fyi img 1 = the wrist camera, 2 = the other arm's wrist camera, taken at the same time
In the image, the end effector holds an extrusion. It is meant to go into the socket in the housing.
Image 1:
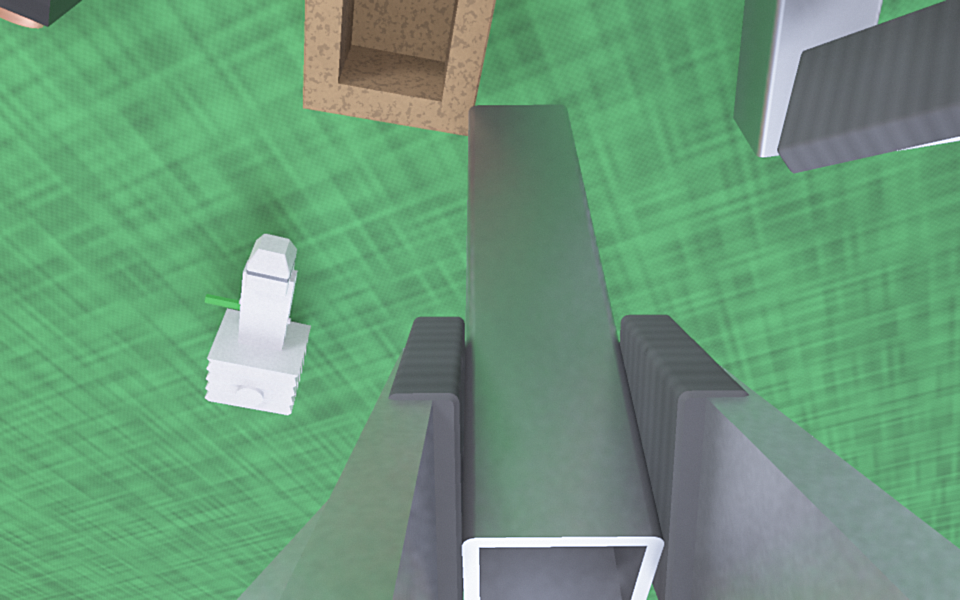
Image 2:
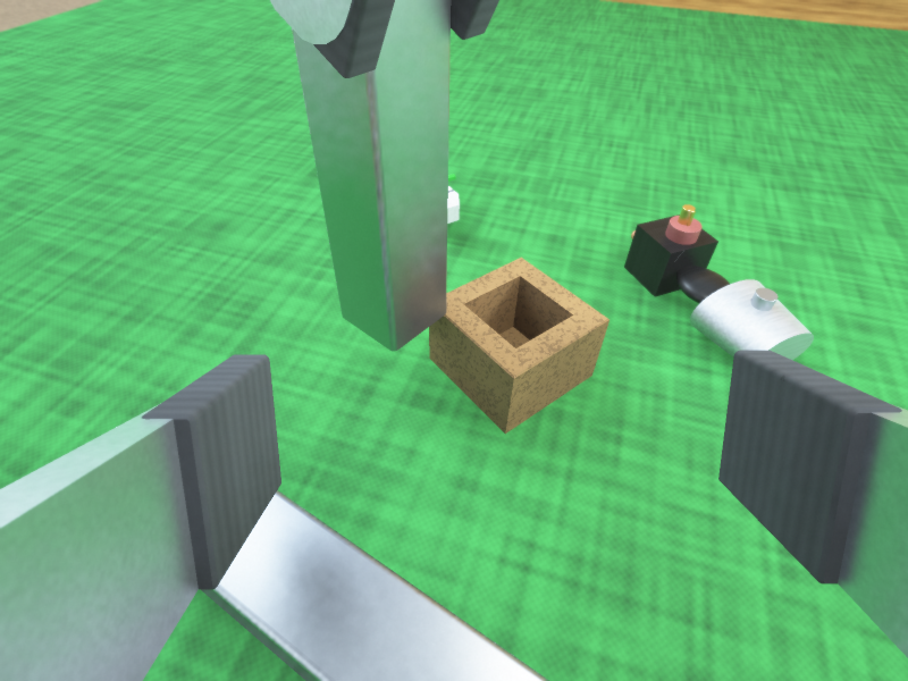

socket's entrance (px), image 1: [395, 41]
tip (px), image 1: [516, 149]
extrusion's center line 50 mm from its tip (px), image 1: [531, 309]
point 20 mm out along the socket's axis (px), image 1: [385, 87]
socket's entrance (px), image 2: [518, 309]
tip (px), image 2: [394, 313]
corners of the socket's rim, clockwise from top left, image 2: [463, 304], [520, 275], [573, 315], [515, 348]
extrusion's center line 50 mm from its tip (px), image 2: [379, 121]
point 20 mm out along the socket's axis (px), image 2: [527, 247]
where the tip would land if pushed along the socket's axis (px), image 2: [394, 314]
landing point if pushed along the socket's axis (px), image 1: [516, 148]
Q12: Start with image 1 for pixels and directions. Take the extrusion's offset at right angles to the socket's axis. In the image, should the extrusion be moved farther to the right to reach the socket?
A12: No
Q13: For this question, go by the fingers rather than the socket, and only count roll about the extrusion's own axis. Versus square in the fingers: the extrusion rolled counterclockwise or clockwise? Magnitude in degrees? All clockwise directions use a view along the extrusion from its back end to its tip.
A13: 0°
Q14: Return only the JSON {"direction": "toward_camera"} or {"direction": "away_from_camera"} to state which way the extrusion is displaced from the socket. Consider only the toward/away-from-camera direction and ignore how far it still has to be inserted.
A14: {"direction": "away_from_camera"}
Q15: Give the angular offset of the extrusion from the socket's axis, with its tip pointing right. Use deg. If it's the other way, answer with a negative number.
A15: 0
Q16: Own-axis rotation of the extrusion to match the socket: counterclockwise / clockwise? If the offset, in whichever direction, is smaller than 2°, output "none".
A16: clockwise
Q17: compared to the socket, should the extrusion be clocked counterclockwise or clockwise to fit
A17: clockwise
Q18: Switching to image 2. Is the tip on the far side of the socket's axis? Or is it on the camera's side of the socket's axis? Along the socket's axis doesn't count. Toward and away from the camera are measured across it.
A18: camera's side
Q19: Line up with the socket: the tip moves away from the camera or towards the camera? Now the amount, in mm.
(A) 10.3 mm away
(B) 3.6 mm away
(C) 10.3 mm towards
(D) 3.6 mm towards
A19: B
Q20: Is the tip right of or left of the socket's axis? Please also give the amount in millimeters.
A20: left, 32.5 mm
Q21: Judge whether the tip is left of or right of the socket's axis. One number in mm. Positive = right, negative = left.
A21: -32.5
